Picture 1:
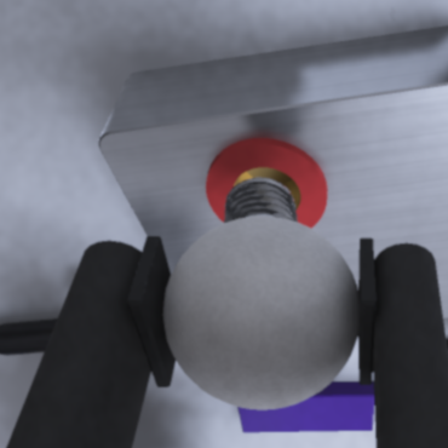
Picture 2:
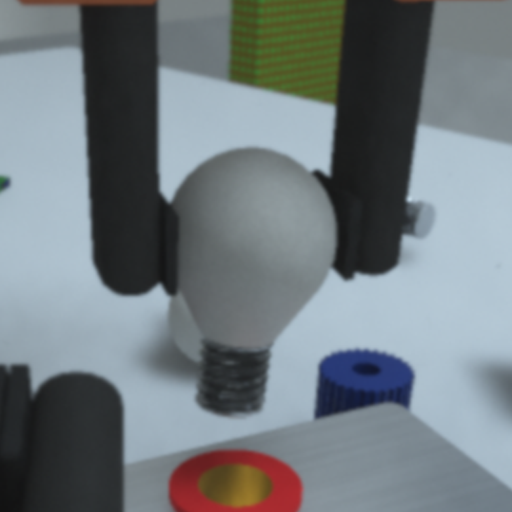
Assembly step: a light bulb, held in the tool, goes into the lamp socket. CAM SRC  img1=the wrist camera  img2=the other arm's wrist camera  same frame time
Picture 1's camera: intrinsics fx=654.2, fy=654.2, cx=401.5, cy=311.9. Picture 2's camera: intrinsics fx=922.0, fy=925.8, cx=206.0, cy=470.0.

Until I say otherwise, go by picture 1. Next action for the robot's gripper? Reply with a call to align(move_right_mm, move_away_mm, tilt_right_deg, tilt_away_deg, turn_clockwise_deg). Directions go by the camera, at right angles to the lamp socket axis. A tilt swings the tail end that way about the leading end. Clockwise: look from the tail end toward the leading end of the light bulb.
align(1.1, 7.6, -5, 7, 0)
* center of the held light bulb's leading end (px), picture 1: (260, 206)
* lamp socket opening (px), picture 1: (267, 195)
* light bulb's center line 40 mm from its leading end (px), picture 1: (266, 346)
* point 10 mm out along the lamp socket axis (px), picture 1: (263, 224)
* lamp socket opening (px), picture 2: (235, 484)
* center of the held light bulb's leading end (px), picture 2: (229, 405)
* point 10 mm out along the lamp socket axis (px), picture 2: (237, 440)
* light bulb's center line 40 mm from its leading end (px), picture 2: (255, 193)
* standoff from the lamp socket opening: 14 mm
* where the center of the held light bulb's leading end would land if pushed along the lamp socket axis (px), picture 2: (226, 463)
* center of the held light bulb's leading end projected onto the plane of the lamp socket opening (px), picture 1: (266, 166)
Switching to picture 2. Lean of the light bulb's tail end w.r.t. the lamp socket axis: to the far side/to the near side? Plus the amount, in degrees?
far side, 8°
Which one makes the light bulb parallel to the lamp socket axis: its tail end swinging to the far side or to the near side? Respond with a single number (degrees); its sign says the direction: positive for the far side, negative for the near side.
-8
